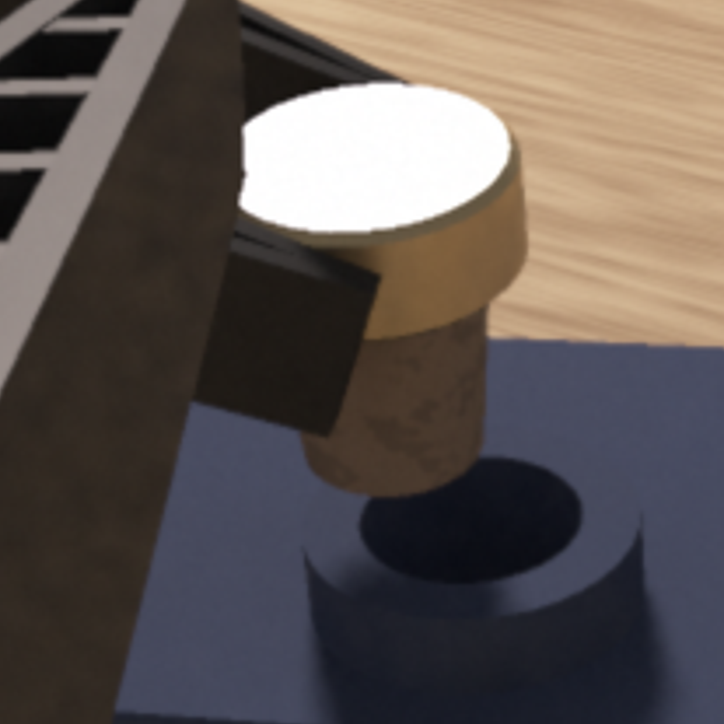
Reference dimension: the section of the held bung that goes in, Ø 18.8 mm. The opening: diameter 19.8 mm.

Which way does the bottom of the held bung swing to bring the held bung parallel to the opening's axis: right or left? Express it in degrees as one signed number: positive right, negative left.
-1
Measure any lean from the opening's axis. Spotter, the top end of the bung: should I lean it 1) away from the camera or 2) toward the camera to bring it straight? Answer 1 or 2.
1
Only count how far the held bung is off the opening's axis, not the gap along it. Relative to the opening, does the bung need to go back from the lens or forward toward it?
Forward toward the lens, 2.3 mm.
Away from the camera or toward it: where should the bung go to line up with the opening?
Toward it
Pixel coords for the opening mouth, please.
(470, 517)
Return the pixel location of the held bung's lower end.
(394, 443)
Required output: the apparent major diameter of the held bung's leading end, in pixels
180 px
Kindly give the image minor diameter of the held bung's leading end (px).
102 px
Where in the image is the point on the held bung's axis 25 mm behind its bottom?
(368, 196)
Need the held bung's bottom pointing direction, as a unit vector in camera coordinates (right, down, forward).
[0.09, 0.90, 0.42]
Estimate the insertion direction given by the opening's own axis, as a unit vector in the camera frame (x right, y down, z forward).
[0.08, 0.92, 0.39]
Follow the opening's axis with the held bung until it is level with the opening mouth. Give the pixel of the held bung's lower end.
(400, 509)
